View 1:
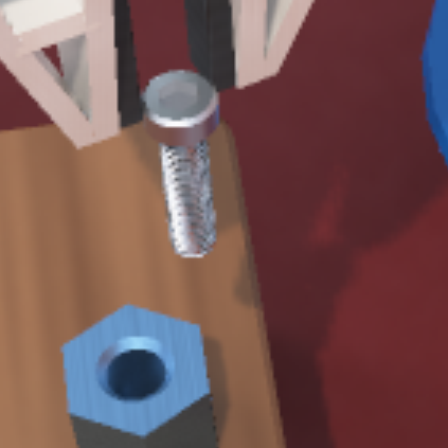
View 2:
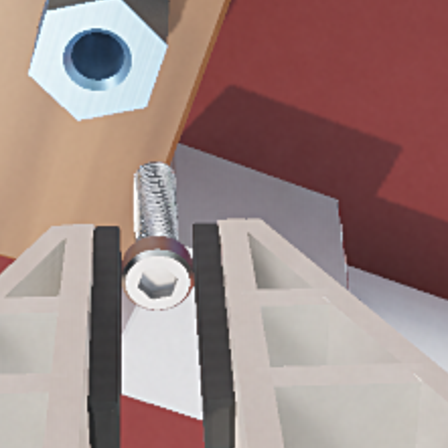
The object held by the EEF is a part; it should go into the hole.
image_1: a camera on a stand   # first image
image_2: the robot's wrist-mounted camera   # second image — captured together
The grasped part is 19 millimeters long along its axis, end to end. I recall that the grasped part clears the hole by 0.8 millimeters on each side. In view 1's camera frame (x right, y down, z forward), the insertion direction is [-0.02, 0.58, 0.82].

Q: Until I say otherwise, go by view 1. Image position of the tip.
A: (193, 241)
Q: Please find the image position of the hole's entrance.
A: (135, 368)
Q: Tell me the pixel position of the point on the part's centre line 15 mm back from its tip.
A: (181, 124)
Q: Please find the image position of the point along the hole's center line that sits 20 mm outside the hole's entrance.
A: (109, 243)
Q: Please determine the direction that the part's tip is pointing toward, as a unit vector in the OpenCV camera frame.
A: [-0.04, 0.62, 0.78]
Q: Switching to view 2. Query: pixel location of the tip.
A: (154, 178)
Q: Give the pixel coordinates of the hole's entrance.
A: (97, 60)
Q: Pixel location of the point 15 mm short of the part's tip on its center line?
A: (157, 261)
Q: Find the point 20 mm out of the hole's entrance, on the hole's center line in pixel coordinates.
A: (84, 156)
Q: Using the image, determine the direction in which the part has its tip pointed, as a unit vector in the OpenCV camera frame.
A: [0.03, -0.56, 0.83]
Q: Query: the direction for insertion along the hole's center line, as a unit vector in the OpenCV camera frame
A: [0.07, -0.59, 0.81]
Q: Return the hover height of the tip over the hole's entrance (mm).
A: 19.5 mm
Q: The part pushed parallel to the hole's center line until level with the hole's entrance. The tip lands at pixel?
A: (159, 83)
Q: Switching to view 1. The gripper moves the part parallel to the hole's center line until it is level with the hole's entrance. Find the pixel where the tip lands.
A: (211, 363)
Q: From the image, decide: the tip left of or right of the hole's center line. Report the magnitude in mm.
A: Right, 7.0 mm
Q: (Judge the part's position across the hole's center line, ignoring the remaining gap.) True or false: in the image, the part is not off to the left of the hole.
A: True
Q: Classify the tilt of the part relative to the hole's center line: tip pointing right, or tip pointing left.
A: Left
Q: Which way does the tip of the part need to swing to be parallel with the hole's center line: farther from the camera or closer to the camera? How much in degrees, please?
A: Farther, 2.8°
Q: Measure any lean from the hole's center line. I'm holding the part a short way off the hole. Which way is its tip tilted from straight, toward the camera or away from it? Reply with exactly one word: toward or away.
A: toward
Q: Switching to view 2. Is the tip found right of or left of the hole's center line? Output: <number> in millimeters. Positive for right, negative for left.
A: 6.8
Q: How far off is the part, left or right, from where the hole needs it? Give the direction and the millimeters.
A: 6.8 mm right
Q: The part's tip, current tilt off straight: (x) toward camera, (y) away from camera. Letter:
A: y
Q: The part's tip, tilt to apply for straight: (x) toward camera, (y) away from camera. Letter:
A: x
